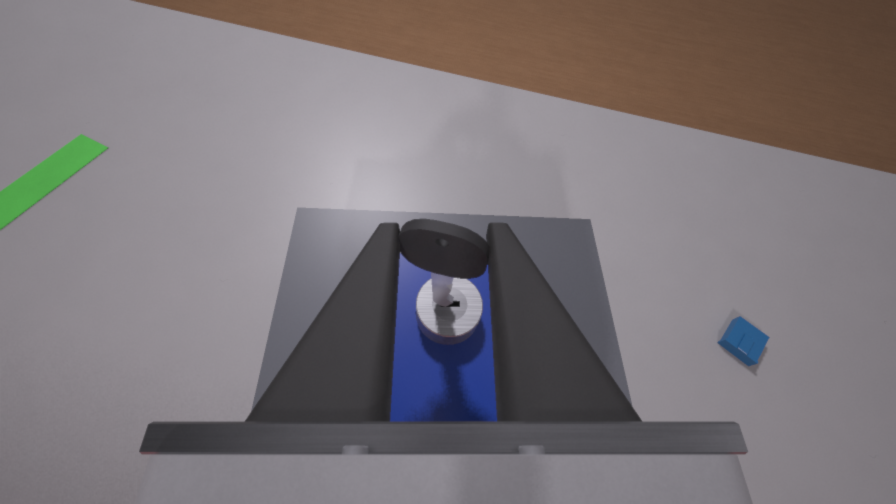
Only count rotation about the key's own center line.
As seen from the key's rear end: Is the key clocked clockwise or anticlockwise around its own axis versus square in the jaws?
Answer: Clockwise

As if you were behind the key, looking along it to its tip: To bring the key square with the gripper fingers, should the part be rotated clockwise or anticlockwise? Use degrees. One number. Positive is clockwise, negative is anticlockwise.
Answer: -15

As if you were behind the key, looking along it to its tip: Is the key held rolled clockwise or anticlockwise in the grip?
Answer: Clockwise
